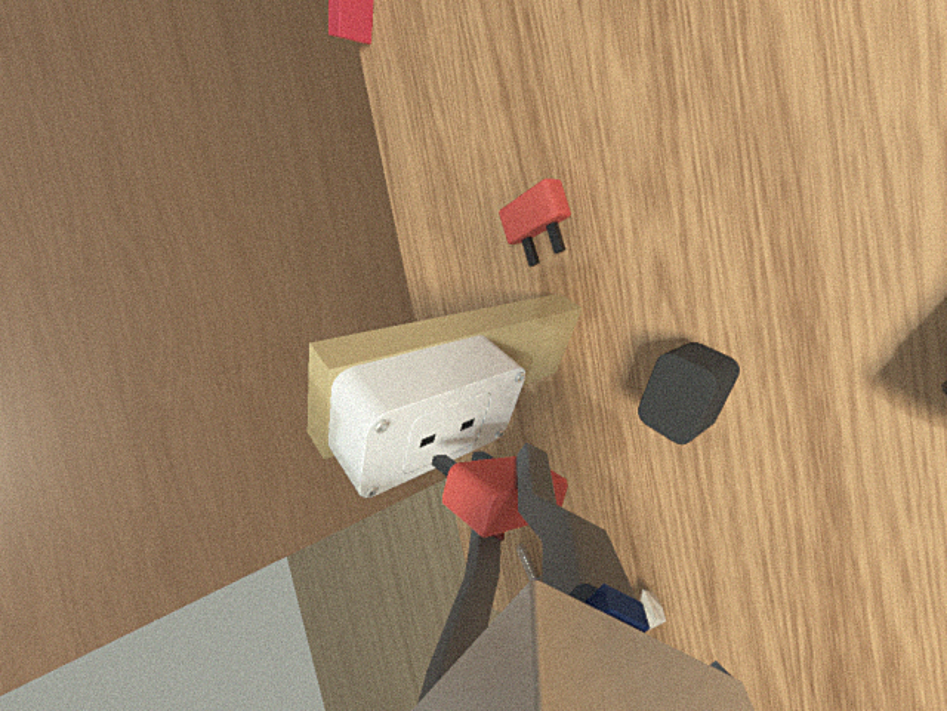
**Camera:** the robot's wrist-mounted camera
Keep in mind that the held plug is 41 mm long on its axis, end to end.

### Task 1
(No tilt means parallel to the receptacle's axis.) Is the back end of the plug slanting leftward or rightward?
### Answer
It slants rightward.

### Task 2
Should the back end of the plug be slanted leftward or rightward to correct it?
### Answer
It should be slanted leftward.

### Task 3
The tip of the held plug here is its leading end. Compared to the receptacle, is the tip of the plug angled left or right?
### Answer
Left.

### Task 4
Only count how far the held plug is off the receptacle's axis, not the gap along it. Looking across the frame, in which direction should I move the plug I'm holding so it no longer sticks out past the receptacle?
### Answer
To the right.

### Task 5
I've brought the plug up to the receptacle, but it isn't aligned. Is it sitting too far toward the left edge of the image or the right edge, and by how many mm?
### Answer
The left edge, 3.8 mm

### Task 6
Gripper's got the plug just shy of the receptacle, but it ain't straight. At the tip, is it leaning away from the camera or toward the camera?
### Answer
Away

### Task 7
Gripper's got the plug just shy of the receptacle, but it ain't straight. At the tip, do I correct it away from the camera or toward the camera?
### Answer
Toward

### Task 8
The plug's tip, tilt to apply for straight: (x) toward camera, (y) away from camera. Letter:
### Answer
x

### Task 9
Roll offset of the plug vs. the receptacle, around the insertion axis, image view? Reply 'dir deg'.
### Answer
cw 18

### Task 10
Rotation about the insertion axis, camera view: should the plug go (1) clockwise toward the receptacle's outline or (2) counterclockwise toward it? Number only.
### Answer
2
